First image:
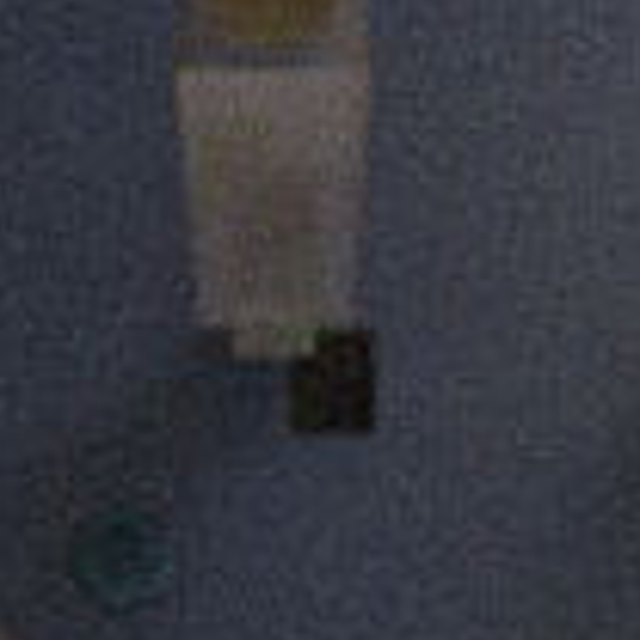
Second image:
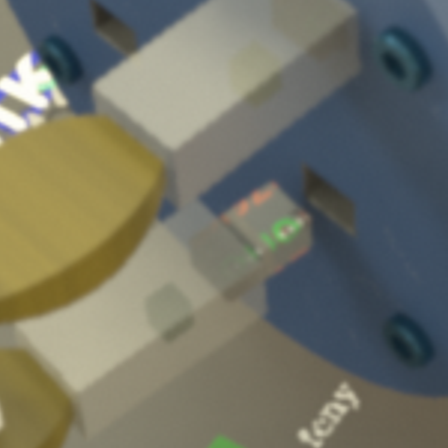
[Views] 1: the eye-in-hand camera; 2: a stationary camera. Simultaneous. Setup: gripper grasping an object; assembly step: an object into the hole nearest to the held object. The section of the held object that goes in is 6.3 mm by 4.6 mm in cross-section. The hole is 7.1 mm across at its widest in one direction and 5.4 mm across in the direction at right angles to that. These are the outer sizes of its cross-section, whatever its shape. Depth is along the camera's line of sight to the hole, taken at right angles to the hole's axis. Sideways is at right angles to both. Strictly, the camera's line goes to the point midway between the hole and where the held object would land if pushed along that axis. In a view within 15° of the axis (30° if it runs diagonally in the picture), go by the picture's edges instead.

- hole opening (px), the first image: [330, 379]
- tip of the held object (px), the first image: [275, 314]
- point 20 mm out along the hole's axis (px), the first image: [342, 222]
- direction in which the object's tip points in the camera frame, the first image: [0.01, 0.42, 0.91]
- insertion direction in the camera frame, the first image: [0.00, 0.35, 0.94]
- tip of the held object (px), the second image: [292, 213]
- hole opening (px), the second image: [329, 199]
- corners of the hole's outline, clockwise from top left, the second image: [303, 164], [353, 202], [354, 235], [305, 196]
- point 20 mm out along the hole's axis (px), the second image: [183, 317]
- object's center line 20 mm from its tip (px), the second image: [137, 321]
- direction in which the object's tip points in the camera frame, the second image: [0.76, -0.48, 0.44]
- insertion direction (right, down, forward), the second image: [0.70, -0.52, 0.49]
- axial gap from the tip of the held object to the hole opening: 2.1 mm
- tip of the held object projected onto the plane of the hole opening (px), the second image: [307, 201]
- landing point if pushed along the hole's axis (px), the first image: [275, 329]

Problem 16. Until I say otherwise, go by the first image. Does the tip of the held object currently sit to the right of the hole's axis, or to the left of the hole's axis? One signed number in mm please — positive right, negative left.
-3.5

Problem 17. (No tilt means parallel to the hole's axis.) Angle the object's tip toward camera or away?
away

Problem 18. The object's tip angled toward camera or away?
toward

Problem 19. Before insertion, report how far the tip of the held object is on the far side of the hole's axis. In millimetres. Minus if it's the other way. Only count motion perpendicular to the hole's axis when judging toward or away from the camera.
3.2

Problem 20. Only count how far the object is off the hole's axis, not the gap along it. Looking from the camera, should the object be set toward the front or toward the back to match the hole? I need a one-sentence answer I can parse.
It should be set toward the front.

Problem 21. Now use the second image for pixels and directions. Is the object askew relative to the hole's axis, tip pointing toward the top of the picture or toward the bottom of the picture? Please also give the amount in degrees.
4 degrees down
